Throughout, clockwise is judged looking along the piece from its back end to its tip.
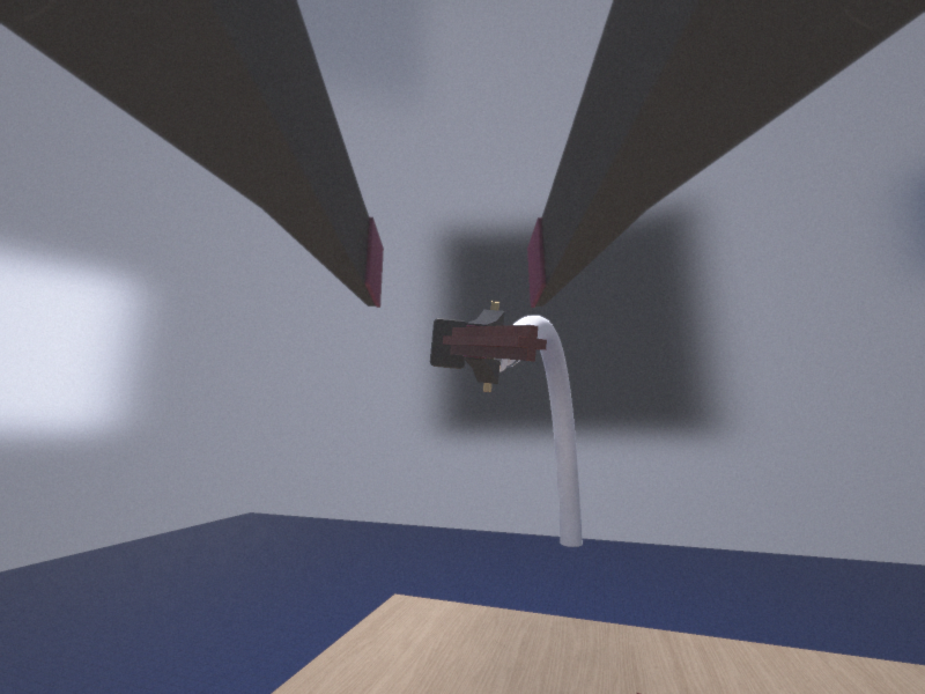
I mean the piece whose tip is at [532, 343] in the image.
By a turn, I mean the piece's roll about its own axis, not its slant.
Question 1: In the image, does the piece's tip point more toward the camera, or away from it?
toward
